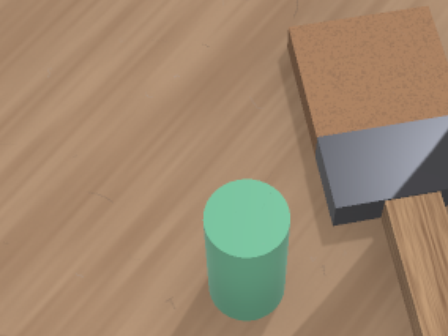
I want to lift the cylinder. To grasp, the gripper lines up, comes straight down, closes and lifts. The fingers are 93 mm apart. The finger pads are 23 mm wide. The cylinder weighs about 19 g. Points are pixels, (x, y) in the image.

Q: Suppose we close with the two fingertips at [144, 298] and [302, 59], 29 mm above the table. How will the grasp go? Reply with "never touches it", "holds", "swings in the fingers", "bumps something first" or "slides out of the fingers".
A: slides out of the fingers
